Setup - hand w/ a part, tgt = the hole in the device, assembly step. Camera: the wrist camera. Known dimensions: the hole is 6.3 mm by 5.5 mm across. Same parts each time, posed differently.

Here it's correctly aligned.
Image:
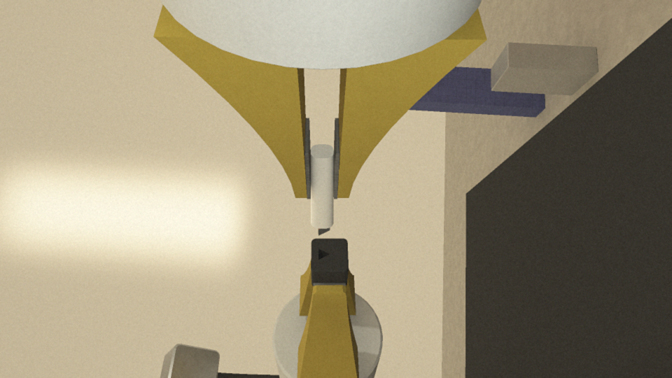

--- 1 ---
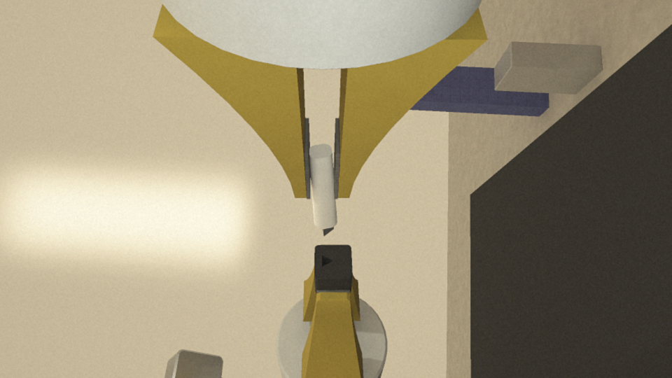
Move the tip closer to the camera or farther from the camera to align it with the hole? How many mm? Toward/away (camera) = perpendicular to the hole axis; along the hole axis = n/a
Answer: closer, 4.0 mm

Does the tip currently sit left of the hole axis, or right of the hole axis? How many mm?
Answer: right, 0.4 mm

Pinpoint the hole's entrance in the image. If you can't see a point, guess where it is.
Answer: (325, 260)

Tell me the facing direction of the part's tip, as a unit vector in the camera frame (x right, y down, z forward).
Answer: [0.03, 0.63, 0.77]

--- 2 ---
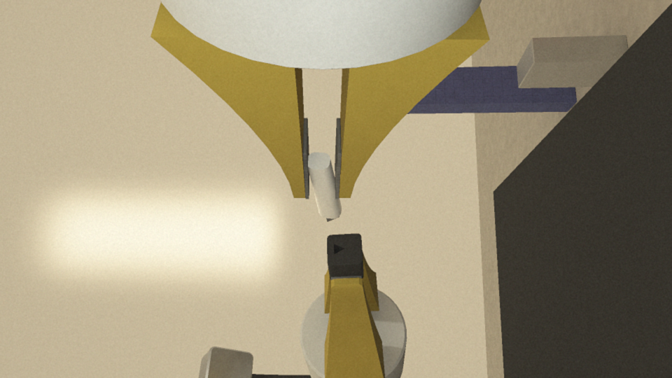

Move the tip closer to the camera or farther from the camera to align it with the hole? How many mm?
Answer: farther, 1.6 mm

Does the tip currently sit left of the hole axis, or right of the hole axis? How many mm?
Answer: left, 0.7 mm

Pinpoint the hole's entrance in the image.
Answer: (337, 248)

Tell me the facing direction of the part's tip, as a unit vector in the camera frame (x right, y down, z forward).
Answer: [0.09, 0.44, 0.89]

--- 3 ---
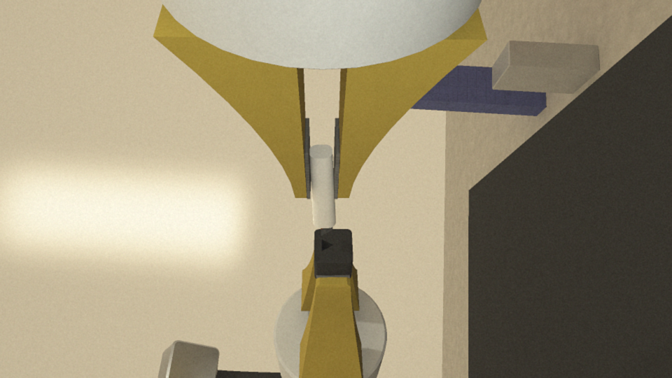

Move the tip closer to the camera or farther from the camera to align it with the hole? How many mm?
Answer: closer, 1.2 mm

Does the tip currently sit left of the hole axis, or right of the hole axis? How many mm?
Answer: left, 0.3 mm

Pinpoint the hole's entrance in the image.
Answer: (325, 245)

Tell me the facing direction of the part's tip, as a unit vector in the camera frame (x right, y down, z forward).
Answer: [0.01, 0.63, 0.78]

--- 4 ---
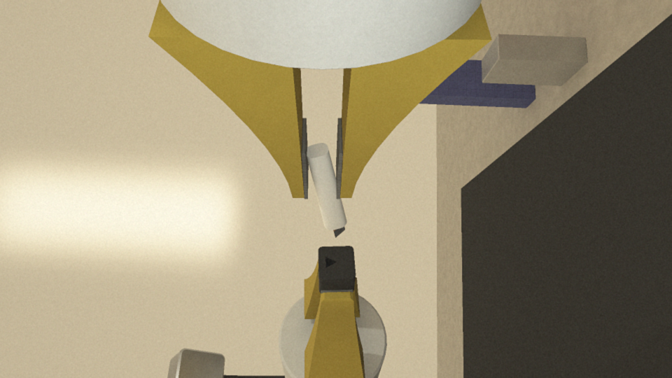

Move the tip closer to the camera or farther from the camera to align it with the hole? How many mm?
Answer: closer, 0.4 mm

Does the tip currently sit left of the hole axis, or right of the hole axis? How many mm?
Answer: right, 3.3 mm

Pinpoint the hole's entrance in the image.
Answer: (329, 262)

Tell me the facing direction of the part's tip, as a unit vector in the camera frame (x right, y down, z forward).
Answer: [0.15, 0.65, 0.75]

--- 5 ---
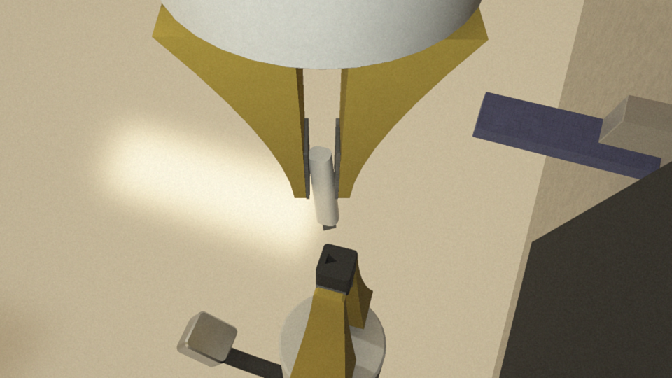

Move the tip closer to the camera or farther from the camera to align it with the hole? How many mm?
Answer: farther, 0.8 mm

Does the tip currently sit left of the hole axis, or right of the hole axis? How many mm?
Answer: left, 1.0 mm

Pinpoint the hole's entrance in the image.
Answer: (330, 259)

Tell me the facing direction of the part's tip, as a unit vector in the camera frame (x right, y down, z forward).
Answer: [0.05, 0.57, 0.82]

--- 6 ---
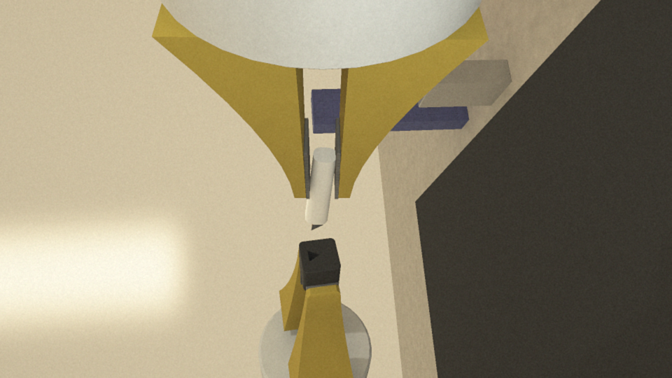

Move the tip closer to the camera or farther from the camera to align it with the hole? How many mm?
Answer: closer, 3.4 mm

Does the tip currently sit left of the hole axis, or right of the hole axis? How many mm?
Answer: right, 1.0 mm

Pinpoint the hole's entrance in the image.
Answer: (312, 255)

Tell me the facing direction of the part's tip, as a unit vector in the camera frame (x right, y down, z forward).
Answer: [-0.11, 0.56, 0.82]

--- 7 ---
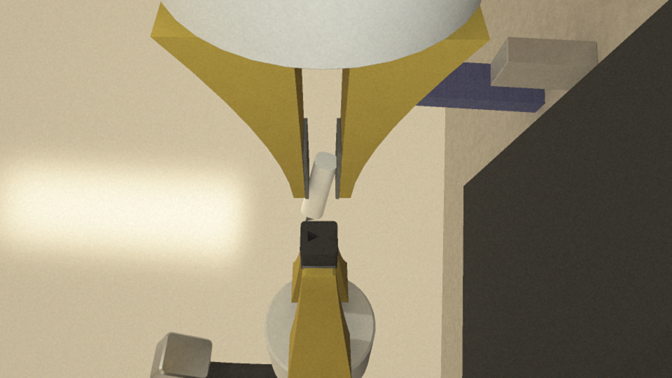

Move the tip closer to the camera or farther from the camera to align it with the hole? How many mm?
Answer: closer, 2.3 mm

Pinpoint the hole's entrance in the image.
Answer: (311, 236)

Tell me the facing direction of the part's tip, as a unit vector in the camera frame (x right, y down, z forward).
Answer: [-0.16, 0.44, 0.88]
